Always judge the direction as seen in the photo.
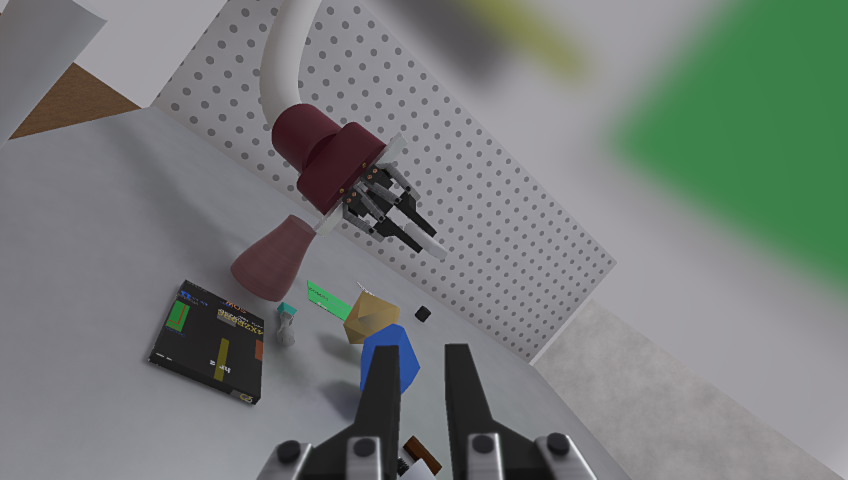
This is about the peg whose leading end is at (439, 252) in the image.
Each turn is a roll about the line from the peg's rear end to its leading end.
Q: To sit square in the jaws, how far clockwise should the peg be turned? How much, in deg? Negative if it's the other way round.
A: 6
